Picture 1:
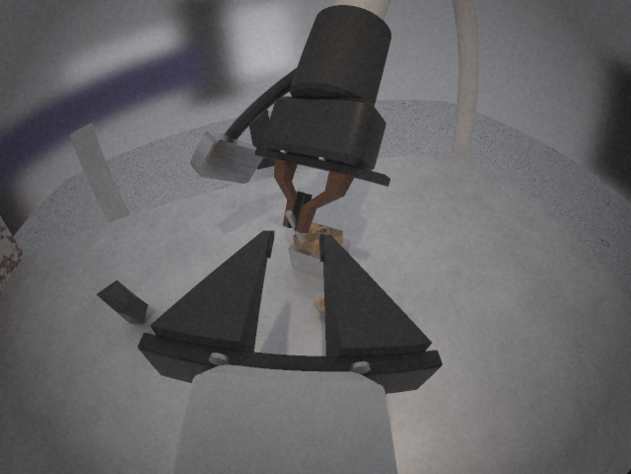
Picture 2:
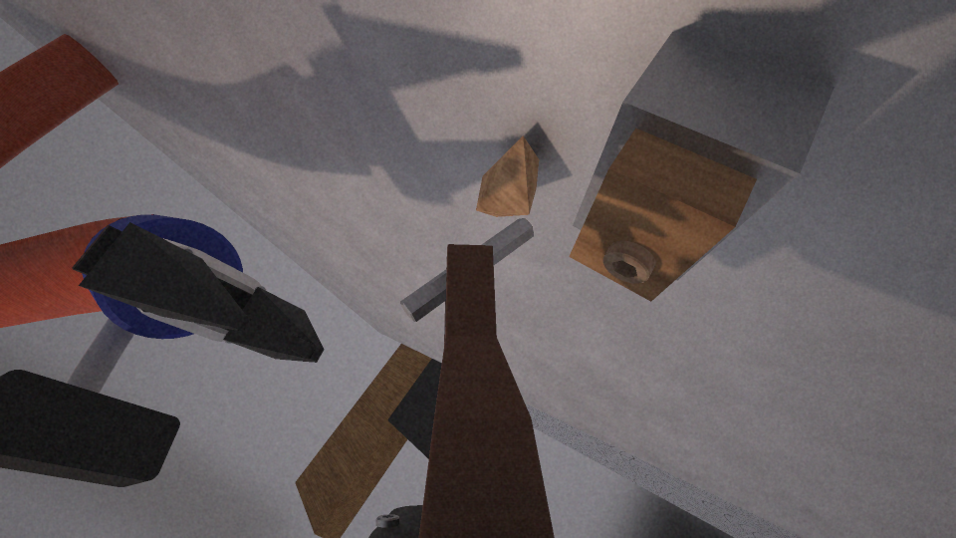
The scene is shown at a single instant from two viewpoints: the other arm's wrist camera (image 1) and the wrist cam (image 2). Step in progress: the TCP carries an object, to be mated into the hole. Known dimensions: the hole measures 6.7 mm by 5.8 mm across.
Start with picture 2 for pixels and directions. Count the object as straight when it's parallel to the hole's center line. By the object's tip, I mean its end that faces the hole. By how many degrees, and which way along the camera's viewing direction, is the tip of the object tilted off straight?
1.7° away from the camera
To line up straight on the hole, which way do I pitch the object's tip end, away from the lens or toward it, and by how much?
Toward the lens, 1.7°
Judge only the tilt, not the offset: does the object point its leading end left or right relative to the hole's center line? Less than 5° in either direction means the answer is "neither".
right
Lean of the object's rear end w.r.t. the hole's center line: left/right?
left
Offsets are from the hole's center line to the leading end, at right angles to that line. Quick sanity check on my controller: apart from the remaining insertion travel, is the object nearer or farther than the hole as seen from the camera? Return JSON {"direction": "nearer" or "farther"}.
{"direction": "nearer"}
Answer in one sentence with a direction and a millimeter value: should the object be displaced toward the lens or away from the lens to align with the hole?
It should be displaced 3.5 mm away from the lens.
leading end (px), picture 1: (302, 240)
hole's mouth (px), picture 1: (322, 230)
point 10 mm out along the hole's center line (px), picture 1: (322, 221)
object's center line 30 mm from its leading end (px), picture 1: (291, 217)
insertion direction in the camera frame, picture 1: [0.08, 0.77, 0.64]
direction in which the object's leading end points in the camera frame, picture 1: [0.26, 0.58, 0.77]
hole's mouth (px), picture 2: (624, 269)
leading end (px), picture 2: (527, 226)
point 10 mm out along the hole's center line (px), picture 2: (606, 301)
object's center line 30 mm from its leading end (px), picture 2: (427, 297)
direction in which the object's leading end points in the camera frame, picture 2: [0.78, -0.56, 0.30]
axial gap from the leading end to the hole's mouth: 5.7 mm
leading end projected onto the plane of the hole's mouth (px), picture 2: (538, 210)
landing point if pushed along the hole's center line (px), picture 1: (303, 245)
